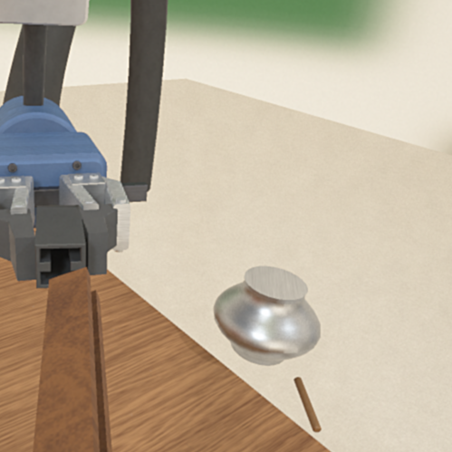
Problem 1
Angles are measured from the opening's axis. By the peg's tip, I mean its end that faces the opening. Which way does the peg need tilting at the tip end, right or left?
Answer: Left

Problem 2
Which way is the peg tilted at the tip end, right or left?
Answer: Right

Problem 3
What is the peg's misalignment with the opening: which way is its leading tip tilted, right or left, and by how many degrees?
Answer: Right, 3 degrees

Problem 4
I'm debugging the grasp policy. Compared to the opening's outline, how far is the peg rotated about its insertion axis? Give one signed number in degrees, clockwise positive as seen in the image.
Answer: -21°

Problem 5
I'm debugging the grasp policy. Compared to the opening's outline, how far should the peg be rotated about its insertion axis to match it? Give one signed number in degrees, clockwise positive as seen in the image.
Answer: 21°

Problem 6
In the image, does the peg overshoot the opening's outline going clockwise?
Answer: No.

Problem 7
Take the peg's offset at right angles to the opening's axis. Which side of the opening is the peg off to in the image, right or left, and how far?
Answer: Right, 4.8 mm

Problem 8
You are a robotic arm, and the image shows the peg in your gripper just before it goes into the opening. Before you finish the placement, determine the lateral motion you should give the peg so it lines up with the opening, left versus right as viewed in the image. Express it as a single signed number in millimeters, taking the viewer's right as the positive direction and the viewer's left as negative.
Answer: -4.8 mm
